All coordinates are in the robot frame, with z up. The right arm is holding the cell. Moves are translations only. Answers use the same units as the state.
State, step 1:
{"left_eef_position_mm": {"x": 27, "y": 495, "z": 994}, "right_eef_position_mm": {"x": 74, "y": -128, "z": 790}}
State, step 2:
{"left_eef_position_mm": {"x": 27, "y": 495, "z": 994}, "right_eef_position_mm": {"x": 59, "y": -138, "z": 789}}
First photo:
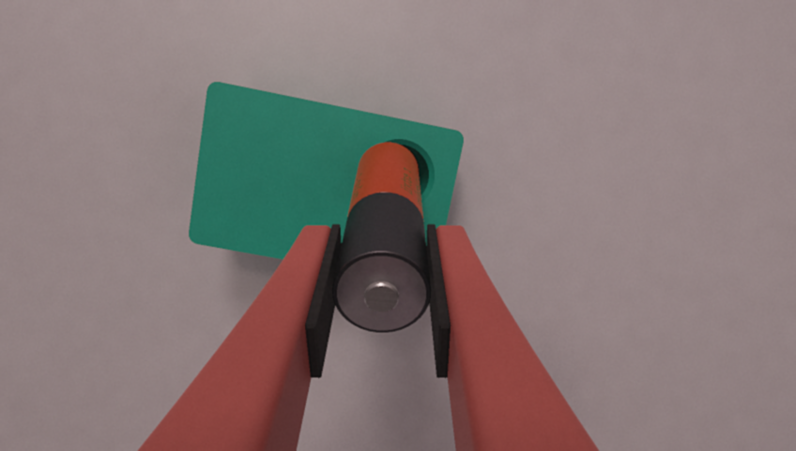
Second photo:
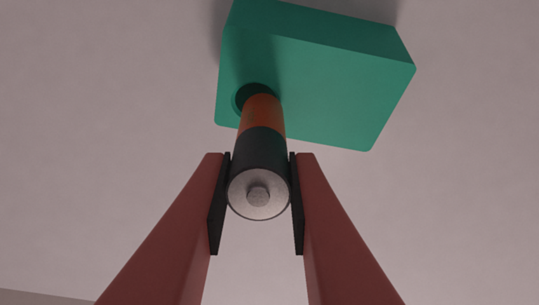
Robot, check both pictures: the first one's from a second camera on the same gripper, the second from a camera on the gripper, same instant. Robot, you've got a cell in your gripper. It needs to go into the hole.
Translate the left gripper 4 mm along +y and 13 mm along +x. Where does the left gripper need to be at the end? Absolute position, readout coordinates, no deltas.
{"x": 40, "y": 499, "z": 994}
